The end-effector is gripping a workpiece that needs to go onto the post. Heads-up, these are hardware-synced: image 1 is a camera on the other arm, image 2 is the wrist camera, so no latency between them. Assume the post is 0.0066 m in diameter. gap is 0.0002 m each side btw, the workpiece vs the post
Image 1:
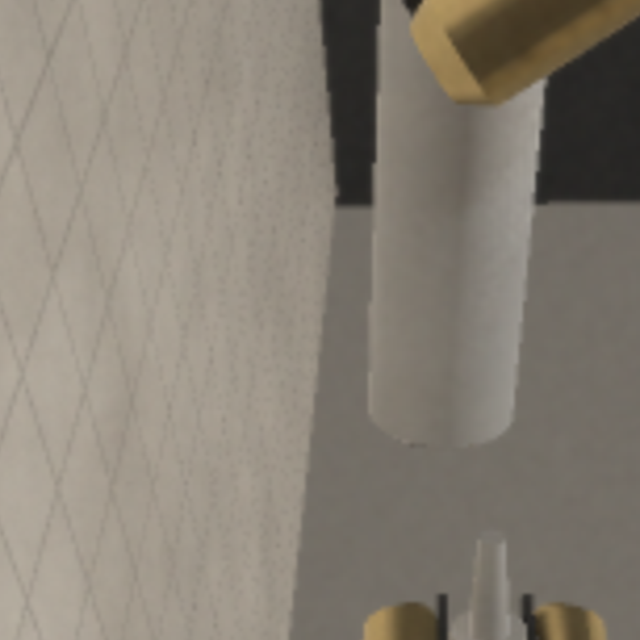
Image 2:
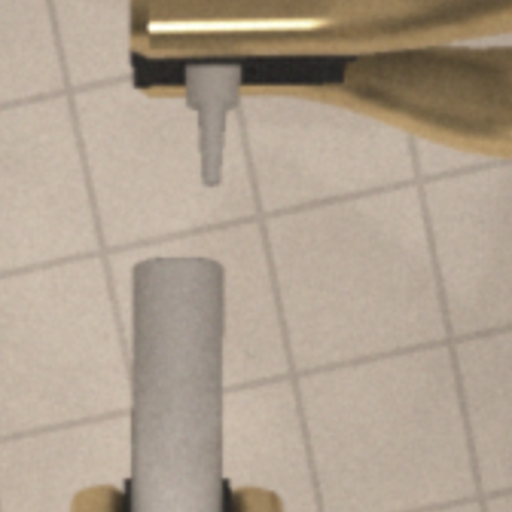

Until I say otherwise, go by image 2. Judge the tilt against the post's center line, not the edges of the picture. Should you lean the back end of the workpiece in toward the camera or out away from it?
away

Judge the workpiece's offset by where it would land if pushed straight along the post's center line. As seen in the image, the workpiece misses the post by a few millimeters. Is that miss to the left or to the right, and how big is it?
To the left, 3.6 mm

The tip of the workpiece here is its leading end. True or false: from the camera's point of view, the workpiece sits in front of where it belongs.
False
